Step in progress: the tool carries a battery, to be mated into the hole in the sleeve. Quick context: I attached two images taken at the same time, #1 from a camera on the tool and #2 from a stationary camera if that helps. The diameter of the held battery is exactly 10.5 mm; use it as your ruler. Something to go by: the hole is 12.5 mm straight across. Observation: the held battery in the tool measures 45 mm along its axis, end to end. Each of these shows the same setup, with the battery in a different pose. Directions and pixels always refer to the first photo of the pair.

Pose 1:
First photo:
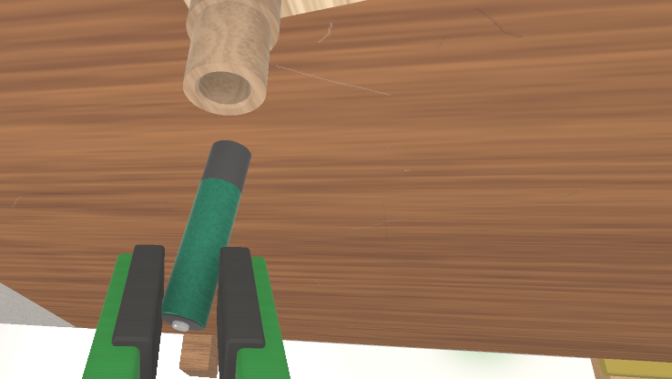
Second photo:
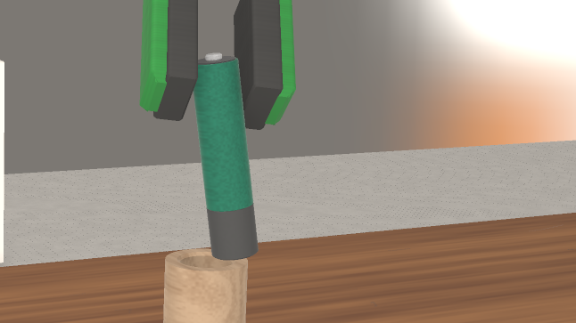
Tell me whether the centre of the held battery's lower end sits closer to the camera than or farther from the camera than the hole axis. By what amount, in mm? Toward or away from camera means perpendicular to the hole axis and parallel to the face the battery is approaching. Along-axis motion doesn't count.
Farther, 17 mm
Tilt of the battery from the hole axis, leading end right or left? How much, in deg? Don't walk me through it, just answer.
Right, 8°
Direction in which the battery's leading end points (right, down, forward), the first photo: [0.25, -0.82, 0.52]

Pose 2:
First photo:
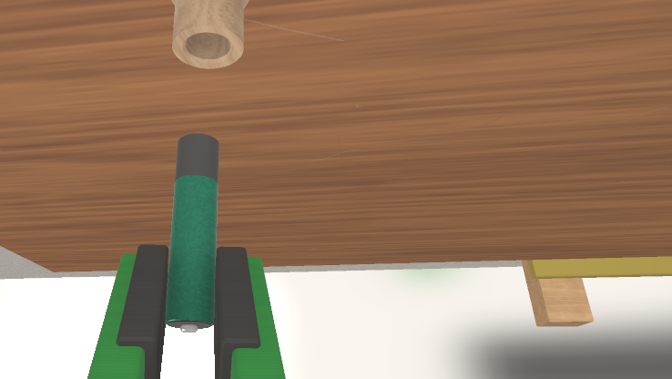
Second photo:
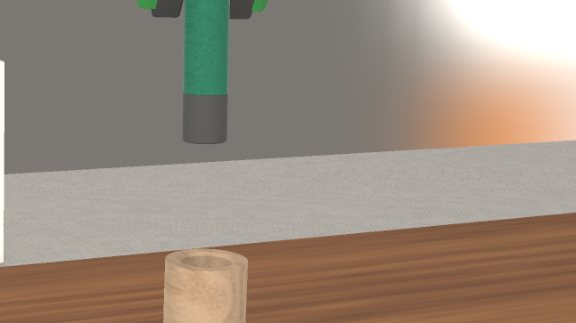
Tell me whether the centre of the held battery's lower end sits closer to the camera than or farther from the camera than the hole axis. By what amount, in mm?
Farther, 1 mm
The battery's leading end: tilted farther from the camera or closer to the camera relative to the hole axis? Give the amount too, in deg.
Farther, 2°
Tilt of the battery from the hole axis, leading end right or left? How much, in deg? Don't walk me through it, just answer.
Right, 1°
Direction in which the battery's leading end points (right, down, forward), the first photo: [0.02, -0.88, 0.48]
